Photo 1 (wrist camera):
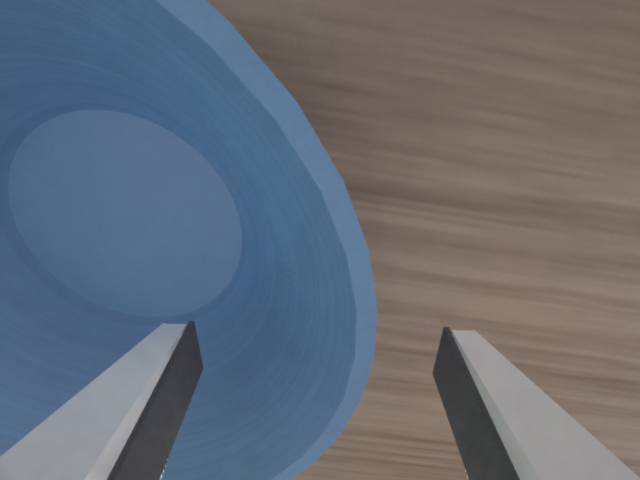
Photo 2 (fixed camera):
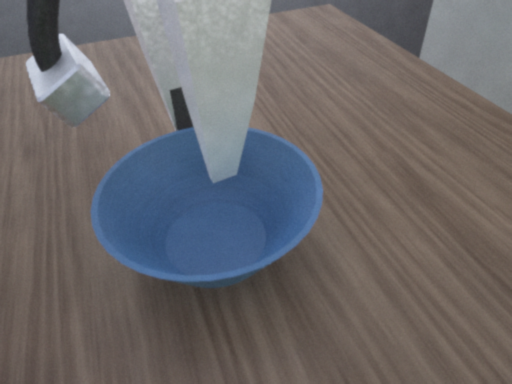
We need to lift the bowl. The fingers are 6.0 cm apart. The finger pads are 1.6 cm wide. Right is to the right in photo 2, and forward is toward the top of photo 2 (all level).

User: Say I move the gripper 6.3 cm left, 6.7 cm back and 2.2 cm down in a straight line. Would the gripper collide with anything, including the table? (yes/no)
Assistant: yes
